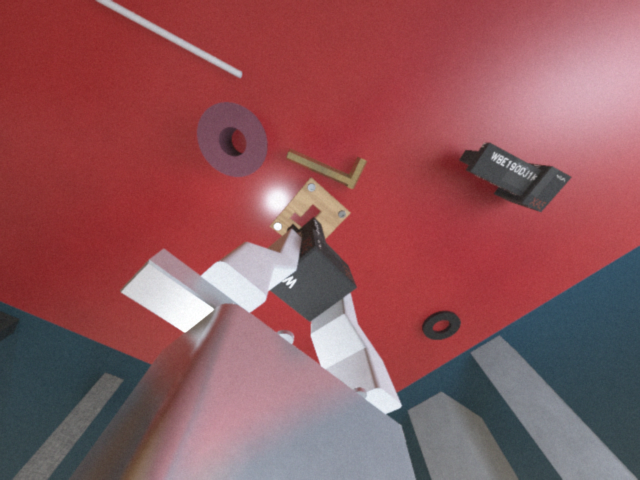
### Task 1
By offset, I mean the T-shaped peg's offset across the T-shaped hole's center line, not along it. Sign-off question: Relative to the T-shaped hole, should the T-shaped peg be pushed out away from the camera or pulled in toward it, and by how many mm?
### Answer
In toward the camera, 2.8 mm

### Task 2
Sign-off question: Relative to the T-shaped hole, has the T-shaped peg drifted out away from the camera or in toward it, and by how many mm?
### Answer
Out away from the camera, 2.8 mm

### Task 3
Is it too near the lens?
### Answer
No

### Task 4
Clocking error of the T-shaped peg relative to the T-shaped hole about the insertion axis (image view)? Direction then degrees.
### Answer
CW 8 deg

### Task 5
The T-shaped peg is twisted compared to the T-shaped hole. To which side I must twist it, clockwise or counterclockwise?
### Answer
Counterclockwise

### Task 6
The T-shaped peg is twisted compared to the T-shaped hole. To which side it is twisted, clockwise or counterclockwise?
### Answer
Clockwise

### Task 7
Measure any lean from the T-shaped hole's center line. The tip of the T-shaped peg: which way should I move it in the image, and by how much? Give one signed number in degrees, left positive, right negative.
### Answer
-3°
